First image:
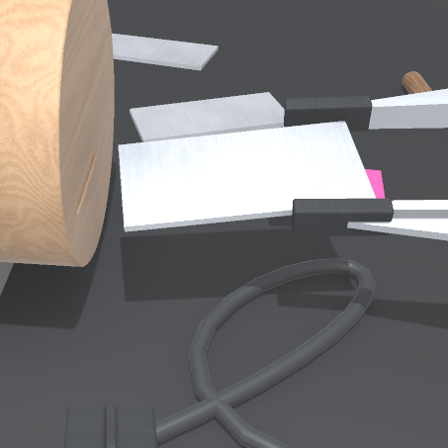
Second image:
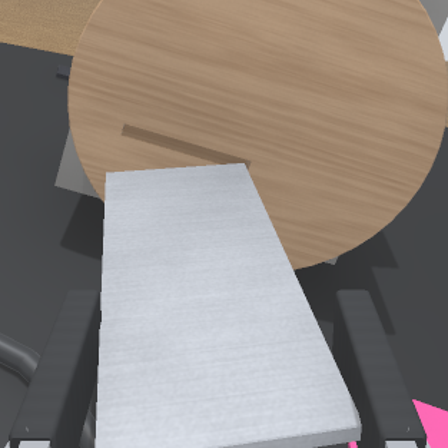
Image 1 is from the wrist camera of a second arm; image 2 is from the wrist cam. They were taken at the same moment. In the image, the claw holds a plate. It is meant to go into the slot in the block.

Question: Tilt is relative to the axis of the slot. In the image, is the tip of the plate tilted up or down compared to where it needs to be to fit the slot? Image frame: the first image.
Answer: down
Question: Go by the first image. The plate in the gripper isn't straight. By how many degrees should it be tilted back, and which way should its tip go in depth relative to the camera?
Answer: 5°, tip away from the camera
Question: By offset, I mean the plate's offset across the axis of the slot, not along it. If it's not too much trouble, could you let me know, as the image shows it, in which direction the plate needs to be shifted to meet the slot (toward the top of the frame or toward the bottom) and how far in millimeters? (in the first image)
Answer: Toward the top of the frame, 2 mm
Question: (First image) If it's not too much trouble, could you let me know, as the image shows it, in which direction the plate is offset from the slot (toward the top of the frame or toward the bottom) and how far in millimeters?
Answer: Toward the bottom of the frame, 2 mm
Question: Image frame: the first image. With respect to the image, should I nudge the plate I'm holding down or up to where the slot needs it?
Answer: up
